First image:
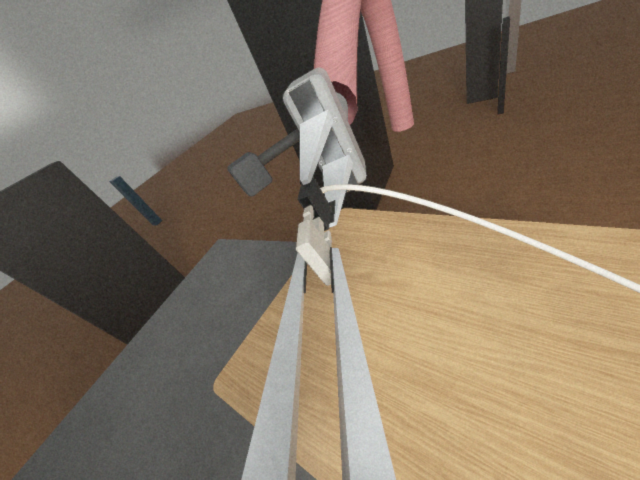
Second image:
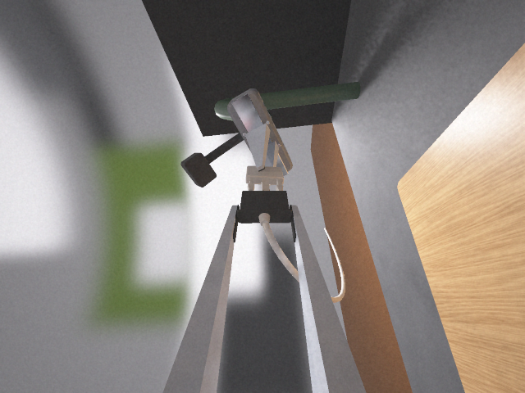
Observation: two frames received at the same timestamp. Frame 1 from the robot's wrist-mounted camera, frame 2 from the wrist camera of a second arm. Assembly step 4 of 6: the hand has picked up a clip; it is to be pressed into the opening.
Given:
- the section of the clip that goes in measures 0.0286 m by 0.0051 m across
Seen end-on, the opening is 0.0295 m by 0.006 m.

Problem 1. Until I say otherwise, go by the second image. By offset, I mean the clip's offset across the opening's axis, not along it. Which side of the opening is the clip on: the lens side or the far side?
the far side
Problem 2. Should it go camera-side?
Yes.
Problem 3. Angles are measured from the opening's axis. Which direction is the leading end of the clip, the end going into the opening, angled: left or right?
right
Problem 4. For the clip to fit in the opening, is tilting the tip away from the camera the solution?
Yes
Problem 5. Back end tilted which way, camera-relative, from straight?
Away from the camera.
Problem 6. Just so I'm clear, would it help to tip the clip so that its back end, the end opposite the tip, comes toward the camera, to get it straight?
Yes
